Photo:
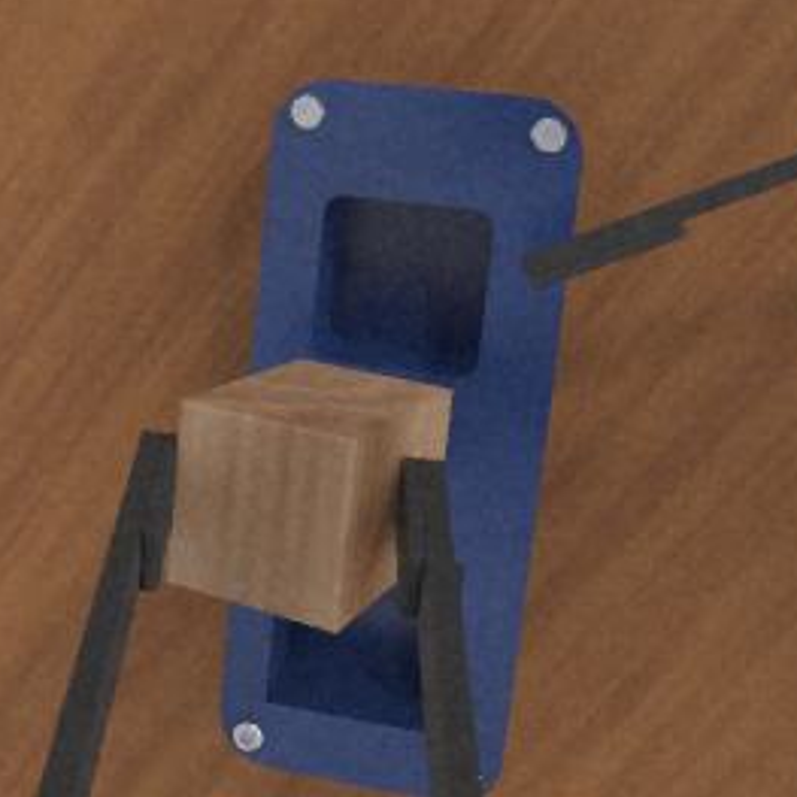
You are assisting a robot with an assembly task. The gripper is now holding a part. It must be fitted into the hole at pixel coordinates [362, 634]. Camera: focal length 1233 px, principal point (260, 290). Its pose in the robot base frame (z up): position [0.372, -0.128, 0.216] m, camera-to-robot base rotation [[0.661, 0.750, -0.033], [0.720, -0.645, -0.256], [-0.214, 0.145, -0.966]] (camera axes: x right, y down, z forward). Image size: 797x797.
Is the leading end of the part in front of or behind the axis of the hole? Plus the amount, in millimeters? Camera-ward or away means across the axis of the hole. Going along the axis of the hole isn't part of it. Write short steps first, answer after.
Leading end at (367, 452), hole at (362, 634)
Gap along the axis ≈ 21.3 mm
Pushed straight in, it lands at (384, 416)
Its miss has a component of 210.4 px toward the viewer
Scale that way ≈ 5.77 px/mm
Offset = 210.4 / 5.77 = 36.5 mm
Answer: 36.5 mm in front
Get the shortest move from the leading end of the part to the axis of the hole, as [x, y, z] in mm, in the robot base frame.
[25.5, -27.6, 0.0]
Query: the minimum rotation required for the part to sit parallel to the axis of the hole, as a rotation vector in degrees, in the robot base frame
[-10, 12, 0]
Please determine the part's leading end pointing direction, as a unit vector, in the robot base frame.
[0.20, 0.17, -0.97]
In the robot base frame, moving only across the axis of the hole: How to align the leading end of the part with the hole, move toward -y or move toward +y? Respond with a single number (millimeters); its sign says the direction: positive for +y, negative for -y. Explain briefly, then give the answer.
Move to the right ≈ 9.2 mm, along [0.88, 0.48, 0.00]
Move away from the viewer ≈ 36.5 mm, along [0.48, -0.88, 0.00]
y: 9.2 × 0.48 + 36.5 × -0.88 = -27.7 mm
Answer: -27.7
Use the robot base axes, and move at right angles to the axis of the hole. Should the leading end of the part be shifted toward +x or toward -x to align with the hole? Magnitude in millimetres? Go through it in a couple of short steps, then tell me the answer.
Move to the right ≈ 9.2 mm, along [0.88, 0.48, 0.00]
Move away from the viewer ≈ 36.5 mm, along [0.48, -0.88, 0.00]
x: 9.2 × 0.88 + 36.5 × 0.48 = 25.6 mm
Answer: 25.6 mm +x
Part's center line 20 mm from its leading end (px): (308, 484)
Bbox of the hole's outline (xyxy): [265, 533, 465, 736]
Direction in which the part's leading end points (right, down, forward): [0.46, -0.10, 0.88]
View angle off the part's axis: 26°
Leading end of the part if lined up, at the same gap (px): (343, 693)
